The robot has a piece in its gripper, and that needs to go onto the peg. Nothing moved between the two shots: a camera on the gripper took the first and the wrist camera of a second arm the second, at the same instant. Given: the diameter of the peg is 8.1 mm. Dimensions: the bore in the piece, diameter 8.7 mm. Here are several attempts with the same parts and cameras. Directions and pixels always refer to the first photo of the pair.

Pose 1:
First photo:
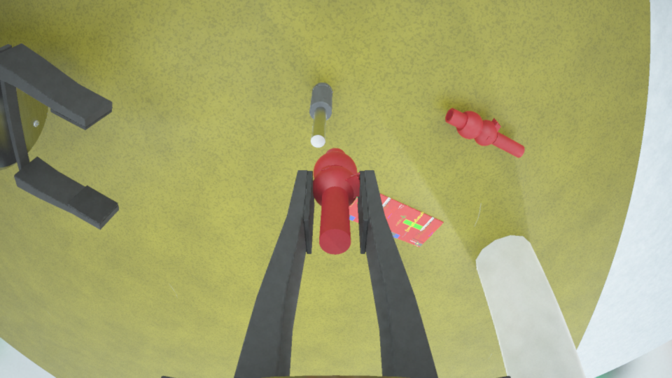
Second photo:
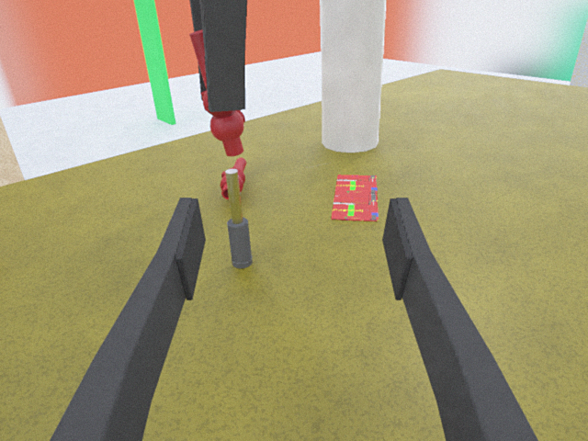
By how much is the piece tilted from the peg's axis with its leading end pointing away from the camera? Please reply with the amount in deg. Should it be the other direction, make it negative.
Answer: +10
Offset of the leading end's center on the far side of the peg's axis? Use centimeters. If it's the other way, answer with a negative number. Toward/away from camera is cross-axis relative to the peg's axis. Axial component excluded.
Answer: +0.52
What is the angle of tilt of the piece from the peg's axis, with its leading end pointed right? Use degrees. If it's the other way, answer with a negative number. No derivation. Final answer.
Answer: 0
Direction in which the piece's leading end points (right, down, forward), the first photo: [0.00, -0.47, 0.88]

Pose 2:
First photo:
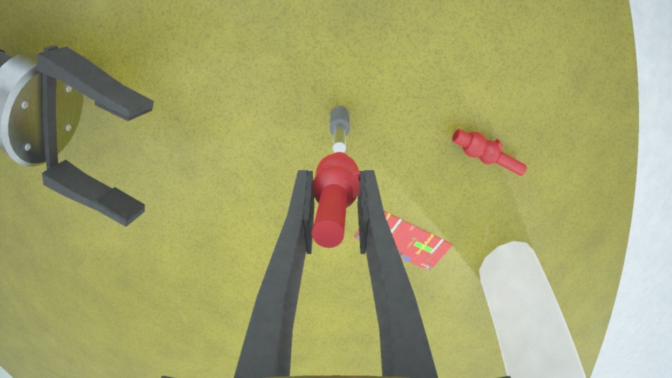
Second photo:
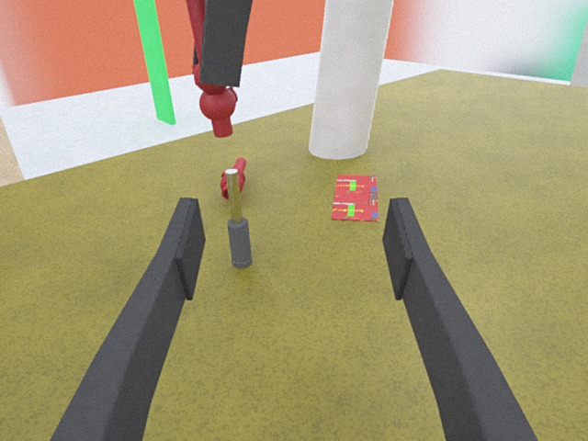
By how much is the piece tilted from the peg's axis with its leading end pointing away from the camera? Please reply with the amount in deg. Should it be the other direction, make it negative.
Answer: +5
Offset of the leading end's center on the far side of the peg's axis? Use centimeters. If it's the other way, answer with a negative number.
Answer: -0.21
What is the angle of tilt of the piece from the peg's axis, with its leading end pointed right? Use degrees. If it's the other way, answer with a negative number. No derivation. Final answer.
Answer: +3
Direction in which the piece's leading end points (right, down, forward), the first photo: [0.06, -0.40, 0.91]

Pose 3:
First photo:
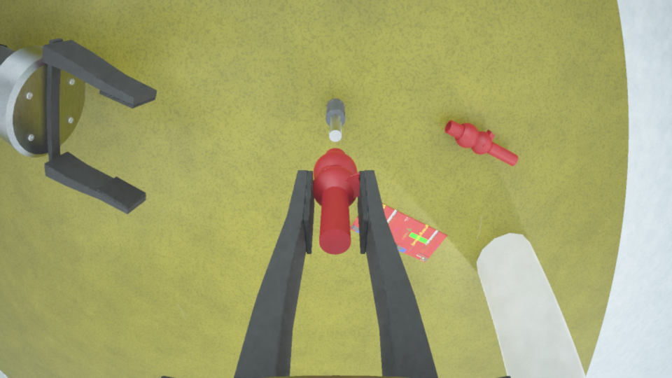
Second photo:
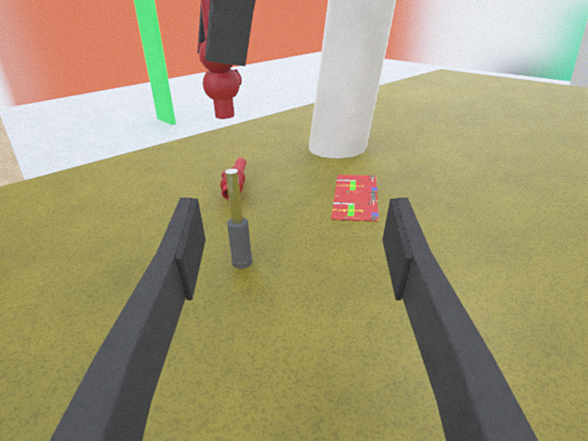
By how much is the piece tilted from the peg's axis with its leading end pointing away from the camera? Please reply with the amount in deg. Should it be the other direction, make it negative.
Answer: 0
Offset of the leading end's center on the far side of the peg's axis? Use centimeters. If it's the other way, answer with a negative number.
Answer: 0.00
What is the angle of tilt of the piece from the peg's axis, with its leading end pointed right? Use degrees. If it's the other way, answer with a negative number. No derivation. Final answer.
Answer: 0
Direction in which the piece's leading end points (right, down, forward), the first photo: [0.00, -0.47, 0.88]

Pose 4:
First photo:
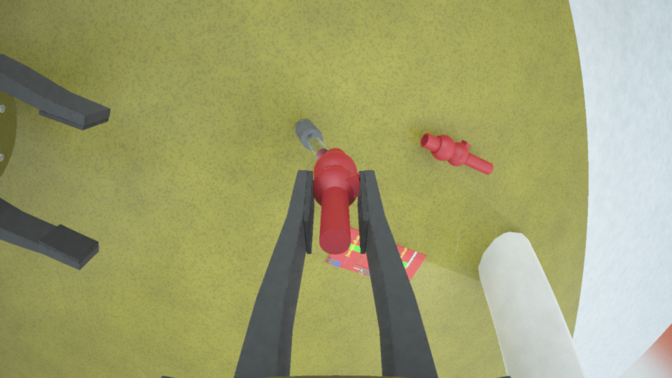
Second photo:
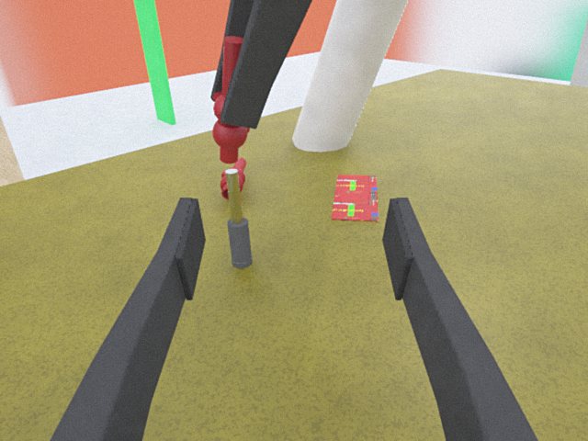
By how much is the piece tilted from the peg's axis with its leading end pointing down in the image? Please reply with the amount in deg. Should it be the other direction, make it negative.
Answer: -6
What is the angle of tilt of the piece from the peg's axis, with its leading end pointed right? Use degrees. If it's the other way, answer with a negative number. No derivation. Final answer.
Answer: +13
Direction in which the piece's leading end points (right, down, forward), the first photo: [0.00, -0.47, 0.88]

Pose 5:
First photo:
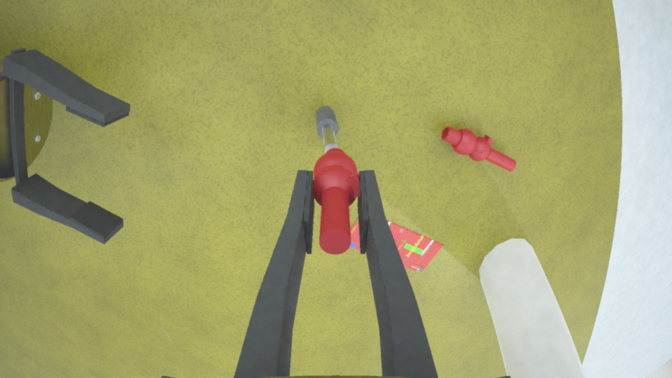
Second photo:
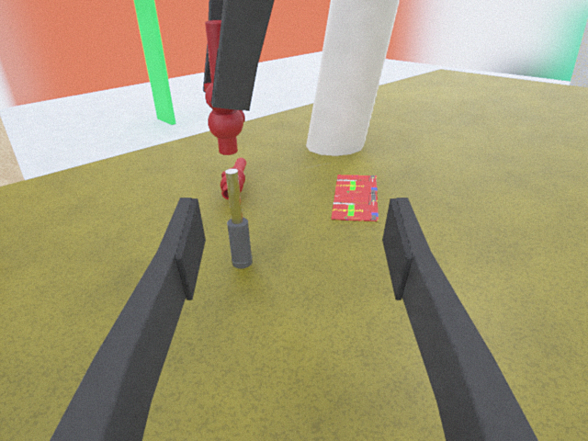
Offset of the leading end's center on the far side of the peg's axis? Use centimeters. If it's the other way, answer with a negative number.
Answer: -0.01
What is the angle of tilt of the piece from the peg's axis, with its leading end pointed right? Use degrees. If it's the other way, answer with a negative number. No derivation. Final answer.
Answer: +4
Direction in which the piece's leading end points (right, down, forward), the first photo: [0.00, -0.47, 0.88]
